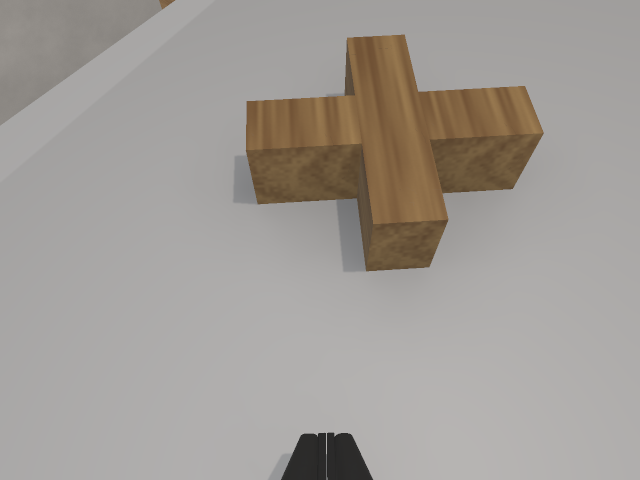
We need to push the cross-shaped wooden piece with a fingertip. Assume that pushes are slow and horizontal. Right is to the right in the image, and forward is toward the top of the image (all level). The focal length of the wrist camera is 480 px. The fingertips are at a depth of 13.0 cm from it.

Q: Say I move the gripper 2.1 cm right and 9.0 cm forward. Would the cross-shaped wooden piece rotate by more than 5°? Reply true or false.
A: false

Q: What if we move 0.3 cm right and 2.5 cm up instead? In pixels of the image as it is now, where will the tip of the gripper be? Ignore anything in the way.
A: (340, 426)

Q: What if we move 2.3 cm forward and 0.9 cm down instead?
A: (326, 367)

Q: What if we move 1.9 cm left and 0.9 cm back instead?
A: (255, 478)
